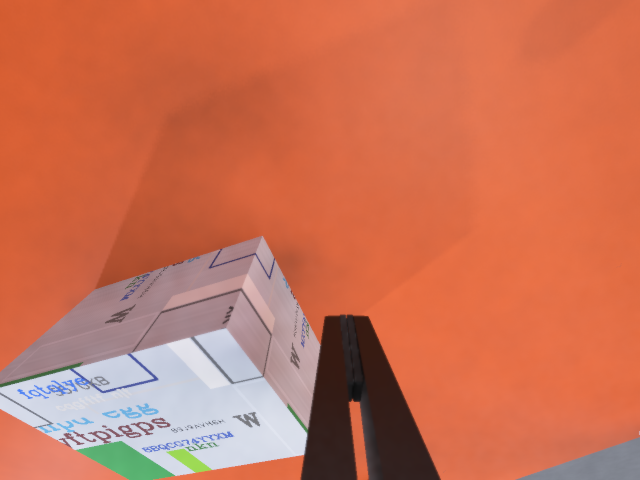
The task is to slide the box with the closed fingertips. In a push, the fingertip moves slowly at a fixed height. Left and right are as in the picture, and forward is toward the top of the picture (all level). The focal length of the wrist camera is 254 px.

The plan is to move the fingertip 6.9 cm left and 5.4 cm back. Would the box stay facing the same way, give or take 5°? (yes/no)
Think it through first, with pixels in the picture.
The push goes from (345, 323) to (196, 403).
In the picture, it goes mostly left.
The center of mass is at (196, 362). Projected to the push's height, it's at (175, 410).
The push's line passes through the center of mass.
Pushing left, through the center of mass, slides it with almost no turn.
Answer: yes
